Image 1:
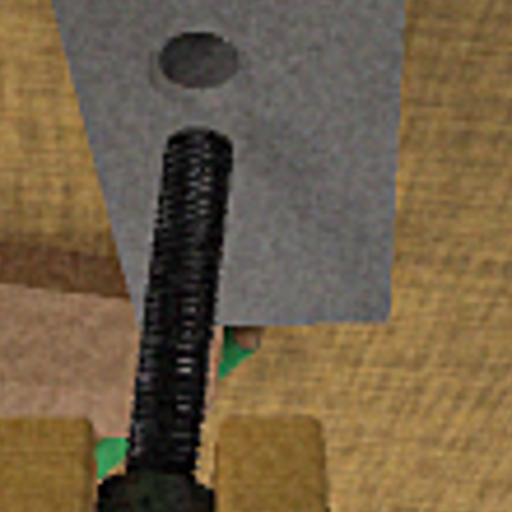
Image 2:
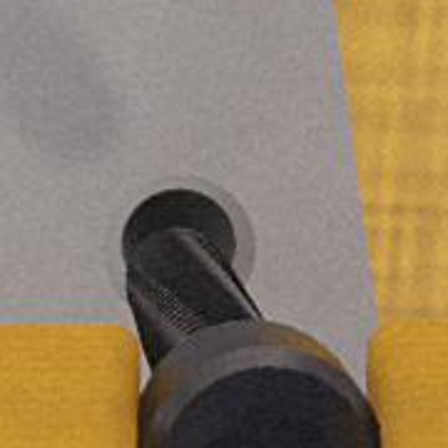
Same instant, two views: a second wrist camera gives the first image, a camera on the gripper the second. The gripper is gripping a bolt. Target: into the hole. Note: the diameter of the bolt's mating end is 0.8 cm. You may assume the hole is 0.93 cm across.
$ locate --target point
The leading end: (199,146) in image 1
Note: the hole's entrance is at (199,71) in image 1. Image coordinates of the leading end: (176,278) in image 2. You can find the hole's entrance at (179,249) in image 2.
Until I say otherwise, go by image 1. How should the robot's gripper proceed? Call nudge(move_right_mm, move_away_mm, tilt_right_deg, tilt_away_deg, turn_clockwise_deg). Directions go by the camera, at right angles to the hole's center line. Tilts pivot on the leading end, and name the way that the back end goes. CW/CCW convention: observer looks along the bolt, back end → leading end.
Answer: nudge(-0.6, -0.9, 3, -6, 0)
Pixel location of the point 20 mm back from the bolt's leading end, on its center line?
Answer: (180,306)
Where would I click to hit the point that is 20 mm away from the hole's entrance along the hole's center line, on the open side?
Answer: (191,214)
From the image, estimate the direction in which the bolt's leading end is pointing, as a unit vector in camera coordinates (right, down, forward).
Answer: [0.12, -0.95, 0.30]
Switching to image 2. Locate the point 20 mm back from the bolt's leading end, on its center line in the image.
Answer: (205,341)
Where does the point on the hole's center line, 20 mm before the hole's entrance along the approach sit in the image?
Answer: (189,335)
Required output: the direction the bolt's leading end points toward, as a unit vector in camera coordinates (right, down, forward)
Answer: [-0.10, -0.05, 0.99]
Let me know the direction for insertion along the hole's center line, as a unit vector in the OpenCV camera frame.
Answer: [-0.05, -0.17, 0.98]
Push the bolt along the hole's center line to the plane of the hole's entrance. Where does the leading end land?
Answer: (172,239)
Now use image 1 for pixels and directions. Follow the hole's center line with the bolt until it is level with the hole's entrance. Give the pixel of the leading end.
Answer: (203,77)
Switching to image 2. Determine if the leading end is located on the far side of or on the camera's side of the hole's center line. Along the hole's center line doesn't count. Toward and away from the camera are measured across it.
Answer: Camera's side
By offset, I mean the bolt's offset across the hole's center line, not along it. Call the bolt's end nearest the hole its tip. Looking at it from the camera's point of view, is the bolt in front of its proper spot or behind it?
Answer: front
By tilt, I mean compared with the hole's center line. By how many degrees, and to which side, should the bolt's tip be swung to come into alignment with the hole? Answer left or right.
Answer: 4 degrees, right
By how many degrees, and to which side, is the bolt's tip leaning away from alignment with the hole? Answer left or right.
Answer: 4 degrees, left
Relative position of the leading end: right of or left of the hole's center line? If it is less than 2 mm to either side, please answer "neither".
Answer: neither
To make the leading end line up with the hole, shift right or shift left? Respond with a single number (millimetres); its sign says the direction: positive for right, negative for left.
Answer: 0.5
